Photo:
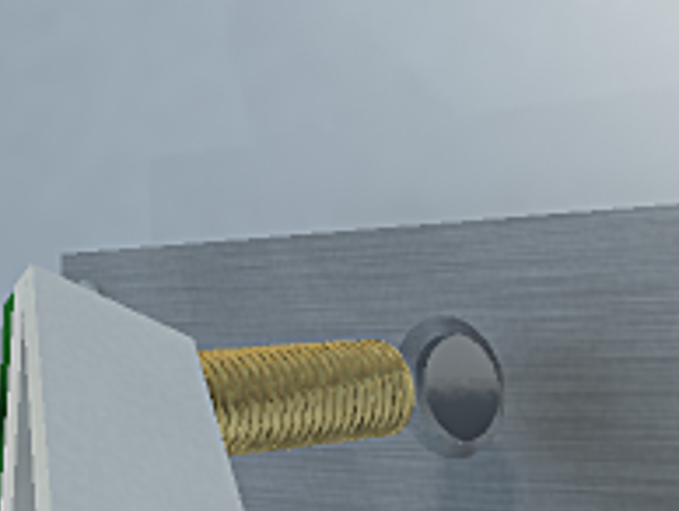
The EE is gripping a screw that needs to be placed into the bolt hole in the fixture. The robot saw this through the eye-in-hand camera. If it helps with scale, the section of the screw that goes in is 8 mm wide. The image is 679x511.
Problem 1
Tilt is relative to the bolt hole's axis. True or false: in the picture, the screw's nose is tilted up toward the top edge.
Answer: True
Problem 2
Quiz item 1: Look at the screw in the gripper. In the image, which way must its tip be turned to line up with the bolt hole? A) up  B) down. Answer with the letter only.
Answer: B
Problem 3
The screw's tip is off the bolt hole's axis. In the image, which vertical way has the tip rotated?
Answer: Up
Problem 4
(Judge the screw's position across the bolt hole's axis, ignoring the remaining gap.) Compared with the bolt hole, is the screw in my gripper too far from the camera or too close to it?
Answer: It's too close to the camera.
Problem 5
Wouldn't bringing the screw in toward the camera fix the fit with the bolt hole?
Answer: No
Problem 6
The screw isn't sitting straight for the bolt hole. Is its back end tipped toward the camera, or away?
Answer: Away
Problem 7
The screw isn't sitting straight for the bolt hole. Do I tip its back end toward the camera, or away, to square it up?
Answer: Toward
